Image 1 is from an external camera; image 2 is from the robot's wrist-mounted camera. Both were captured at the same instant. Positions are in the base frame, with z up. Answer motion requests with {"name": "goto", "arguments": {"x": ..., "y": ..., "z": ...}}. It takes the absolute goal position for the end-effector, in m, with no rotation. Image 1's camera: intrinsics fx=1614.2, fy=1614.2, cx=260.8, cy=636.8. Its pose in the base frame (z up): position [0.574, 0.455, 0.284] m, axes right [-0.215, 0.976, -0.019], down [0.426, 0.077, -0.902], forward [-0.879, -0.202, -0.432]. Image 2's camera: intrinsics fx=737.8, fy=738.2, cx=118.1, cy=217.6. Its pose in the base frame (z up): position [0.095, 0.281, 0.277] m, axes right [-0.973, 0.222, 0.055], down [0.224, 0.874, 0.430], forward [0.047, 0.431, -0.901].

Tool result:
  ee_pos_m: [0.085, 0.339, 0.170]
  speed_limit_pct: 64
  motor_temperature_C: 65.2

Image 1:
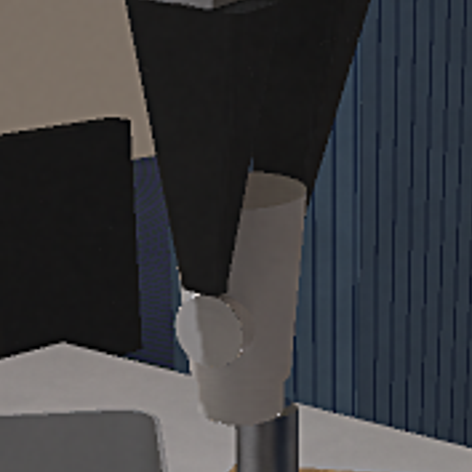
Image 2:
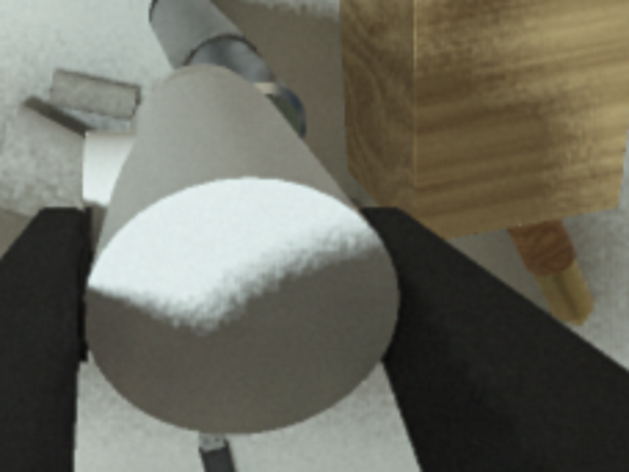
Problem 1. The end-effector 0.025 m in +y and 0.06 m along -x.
{"name": "goto", "arguments": {"x": 0.025, "y": 0.364, "z": 0.170}}
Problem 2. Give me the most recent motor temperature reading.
65.2 C
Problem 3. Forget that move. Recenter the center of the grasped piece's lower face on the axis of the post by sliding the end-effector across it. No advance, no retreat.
{"name": "goto", "arguments": {"x": 0.071, "y": 0.344, "z": 0.170}}
